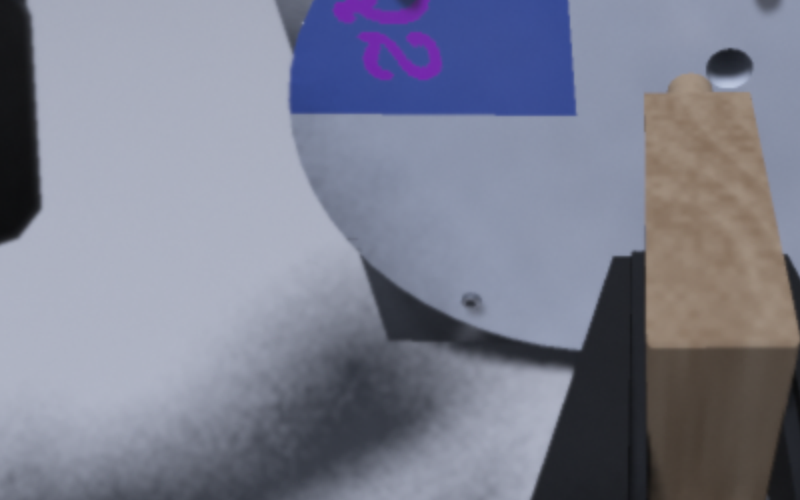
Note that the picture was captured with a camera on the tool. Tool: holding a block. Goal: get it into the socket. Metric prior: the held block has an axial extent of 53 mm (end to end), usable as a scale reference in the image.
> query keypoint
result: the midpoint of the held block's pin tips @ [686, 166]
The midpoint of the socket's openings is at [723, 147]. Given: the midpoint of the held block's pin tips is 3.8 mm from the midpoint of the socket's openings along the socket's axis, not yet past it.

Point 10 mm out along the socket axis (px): [727, 185]
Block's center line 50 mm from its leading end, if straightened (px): [698, 442]
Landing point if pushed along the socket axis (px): [685, 152]

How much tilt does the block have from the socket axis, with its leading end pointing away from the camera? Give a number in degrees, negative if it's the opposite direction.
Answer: -2

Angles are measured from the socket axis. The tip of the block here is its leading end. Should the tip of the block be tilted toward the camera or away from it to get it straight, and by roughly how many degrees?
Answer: Away from the camera, 2°

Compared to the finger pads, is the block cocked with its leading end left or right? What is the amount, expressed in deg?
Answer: 0 degrees

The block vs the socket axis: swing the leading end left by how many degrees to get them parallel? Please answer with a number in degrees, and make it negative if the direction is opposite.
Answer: -1

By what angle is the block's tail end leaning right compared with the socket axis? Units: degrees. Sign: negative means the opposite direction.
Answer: 1
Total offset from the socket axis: 7 mm
